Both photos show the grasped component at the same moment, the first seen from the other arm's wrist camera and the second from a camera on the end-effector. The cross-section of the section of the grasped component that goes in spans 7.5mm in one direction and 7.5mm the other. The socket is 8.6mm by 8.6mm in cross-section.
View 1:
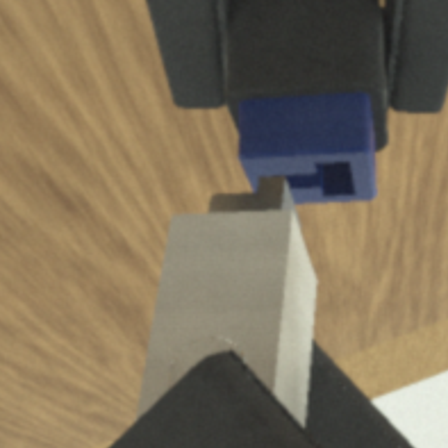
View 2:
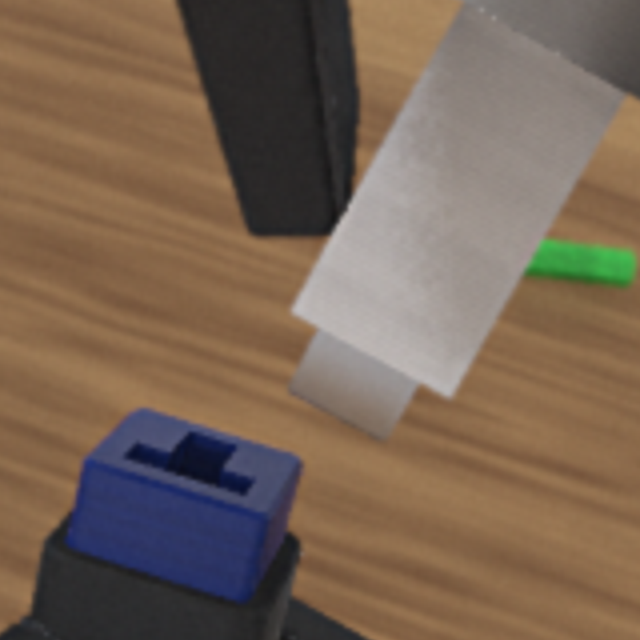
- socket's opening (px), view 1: (310, 181)
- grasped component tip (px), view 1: (253, 200)
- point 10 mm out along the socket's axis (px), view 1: (311, 275)
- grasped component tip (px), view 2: (339, 404)
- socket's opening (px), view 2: (199, 456)
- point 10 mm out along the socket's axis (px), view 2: (233, 318)
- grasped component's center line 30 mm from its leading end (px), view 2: (558, 19)
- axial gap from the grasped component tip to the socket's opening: 0.005 m
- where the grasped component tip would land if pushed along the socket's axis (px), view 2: (320, 470)
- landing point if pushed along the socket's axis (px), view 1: (254, 150)
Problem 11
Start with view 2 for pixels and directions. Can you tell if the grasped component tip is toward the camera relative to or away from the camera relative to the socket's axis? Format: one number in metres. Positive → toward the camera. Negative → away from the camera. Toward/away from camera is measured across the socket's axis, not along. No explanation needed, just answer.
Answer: -0.003
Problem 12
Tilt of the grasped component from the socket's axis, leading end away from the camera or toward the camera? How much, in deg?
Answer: toward, 2°
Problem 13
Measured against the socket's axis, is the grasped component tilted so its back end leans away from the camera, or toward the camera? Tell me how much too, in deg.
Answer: away, 2°
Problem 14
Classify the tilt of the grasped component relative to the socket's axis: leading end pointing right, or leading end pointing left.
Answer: left
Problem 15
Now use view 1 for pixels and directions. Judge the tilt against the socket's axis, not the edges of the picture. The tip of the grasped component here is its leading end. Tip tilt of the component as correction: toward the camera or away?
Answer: As correction, the tip should be tilted 12° toward the camera.
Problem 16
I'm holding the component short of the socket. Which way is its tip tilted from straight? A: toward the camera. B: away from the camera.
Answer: B
